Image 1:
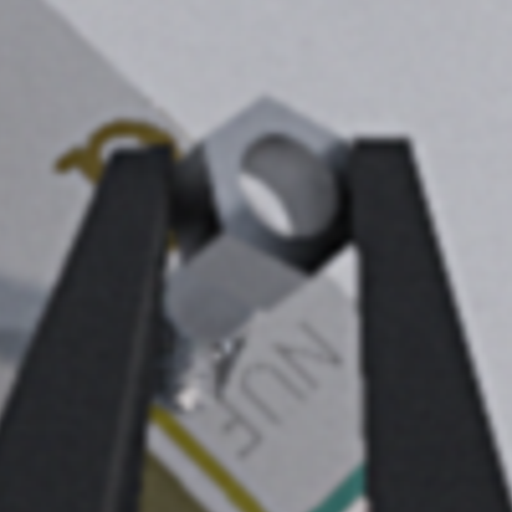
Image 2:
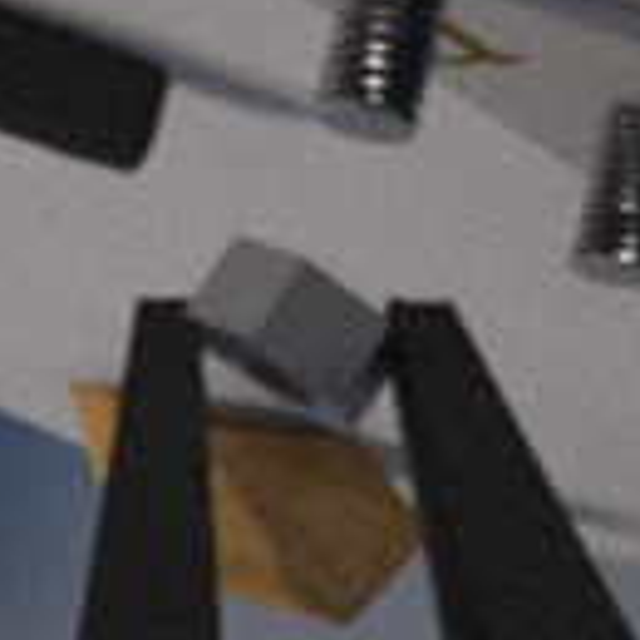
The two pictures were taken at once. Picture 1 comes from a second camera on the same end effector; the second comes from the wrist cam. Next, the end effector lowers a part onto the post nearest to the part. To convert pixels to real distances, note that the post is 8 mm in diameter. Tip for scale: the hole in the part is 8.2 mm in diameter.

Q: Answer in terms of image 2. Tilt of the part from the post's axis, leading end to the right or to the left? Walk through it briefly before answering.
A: Leading end at (320, 294)
10 mm back along its center line: (242, 413)
If it were straight, that would be at (285, 433)
The difference has a component of 45.9 px to the left
At about 14.5 px/mm, that's 45.9 / 14.5 = 3.2 mm
Its rear end leans asin(3.2 / 10) = 19° that way, so its leading end points to the right
Answer: right
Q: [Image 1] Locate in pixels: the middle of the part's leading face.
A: (242, 222)
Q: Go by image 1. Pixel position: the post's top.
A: (212, 297)
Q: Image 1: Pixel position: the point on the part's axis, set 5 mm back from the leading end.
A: (275, 194)
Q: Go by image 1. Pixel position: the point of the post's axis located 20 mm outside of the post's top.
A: (261, 171)
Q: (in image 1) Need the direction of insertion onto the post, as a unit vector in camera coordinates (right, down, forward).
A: [-0.23, 0.58, 0.78]
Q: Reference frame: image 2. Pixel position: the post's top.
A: (362, 126)
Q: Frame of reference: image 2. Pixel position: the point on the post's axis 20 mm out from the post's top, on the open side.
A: (294, 397)
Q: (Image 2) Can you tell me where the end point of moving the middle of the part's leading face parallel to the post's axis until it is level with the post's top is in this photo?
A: (363, 126)
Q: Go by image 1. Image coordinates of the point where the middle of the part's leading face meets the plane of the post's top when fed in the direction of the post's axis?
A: (212, 298)
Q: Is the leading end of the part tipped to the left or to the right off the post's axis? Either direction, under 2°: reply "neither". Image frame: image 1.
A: left
